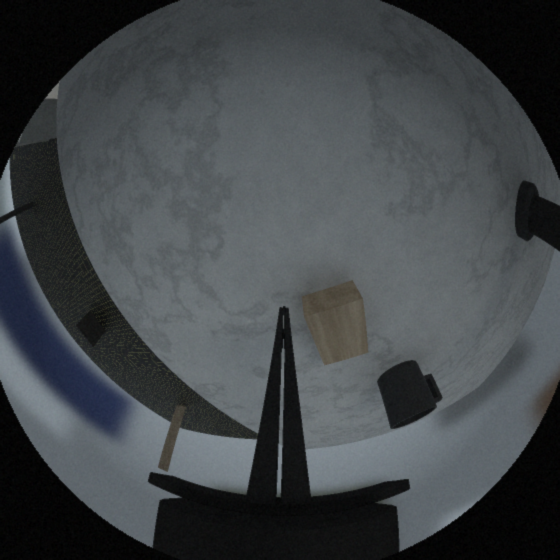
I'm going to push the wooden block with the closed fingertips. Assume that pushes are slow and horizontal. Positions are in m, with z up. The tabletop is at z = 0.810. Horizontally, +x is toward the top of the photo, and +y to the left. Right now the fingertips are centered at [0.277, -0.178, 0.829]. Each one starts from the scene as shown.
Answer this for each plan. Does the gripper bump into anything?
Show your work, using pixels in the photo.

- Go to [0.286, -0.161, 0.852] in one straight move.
Path of the gripper's tip: [283, 313] to [258, 325]
Height above the table: 0.019 m to 0.042 m
Nothing is in the way.
Answer: No

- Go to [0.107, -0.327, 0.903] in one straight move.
Path of the gripper's tip: [283, 313] to [389, 434]
Height above the table: 0.019 m to 0.093 m
Nothing is in the way.
Answer: No
